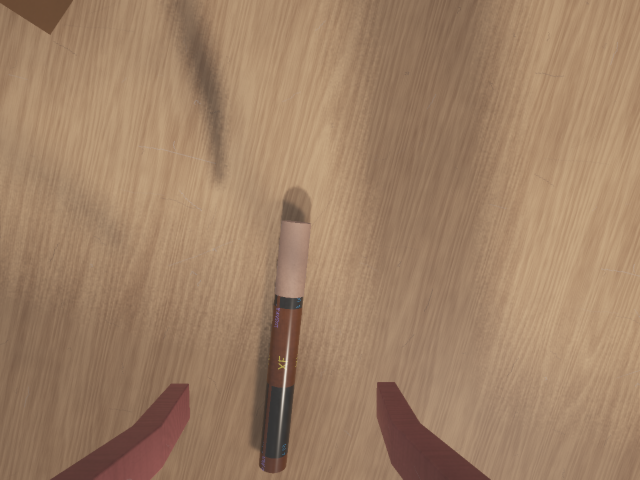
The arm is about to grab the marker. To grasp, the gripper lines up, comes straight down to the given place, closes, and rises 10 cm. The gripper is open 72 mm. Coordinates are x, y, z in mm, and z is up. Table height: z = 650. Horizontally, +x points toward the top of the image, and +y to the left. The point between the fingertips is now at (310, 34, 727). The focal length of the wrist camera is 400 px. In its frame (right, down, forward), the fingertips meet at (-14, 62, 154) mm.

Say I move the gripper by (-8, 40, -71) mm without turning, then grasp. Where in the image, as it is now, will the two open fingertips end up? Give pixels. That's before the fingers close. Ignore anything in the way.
(156, 352) and (285, 351)

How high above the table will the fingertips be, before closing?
7 mm

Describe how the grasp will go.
A finger hits the marker on the way in.

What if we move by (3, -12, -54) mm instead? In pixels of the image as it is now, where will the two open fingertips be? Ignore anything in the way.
(244, 342) and (382, 342)

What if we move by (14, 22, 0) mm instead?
(130, 366) and (320, 364)
